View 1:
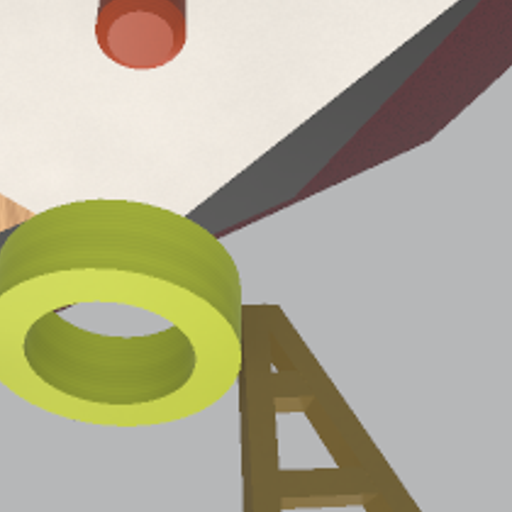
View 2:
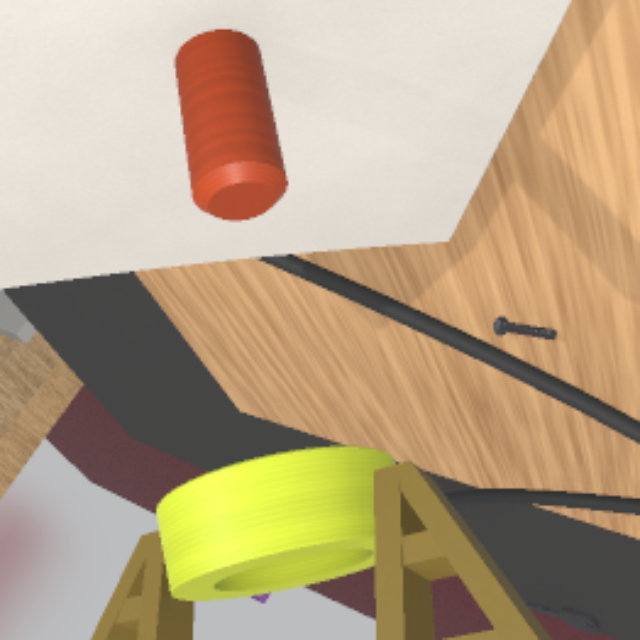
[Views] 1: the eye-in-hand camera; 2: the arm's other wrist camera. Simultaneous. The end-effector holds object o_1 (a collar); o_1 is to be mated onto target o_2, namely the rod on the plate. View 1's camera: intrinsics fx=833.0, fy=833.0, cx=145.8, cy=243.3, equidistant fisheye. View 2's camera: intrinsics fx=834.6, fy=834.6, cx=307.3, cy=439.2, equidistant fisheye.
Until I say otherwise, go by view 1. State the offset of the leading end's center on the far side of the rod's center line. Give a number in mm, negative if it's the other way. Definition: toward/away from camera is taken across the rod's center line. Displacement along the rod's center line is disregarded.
+6
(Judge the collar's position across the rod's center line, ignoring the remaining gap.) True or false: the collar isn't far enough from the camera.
False
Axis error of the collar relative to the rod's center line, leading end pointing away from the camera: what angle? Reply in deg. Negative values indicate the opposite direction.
+1
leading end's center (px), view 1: (117, 287)
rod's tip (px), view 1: (140, 39)
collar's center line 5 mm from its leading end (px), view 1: (113, 321)
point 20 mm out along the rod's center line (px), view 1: (135, 123)
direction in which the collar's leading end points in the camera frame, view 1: [0.07, -0.72, 0.69]
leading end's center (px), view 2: (275, 488)
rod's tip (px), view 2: (242, 202)
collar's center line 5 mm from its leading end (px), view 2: (284, 530)
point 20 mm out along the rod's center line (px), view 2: (264, 328)
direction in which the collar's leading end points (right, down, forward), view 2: [-0.22, -0.93, 0.30]
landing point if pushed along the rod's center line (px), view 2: (224, 182)
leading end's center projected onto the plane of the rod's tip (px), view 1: (132, 70)
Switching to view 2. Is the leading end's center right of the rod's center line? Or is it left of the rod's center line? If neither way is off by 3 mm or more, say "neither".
neither
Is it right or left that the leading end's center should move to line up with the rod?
right
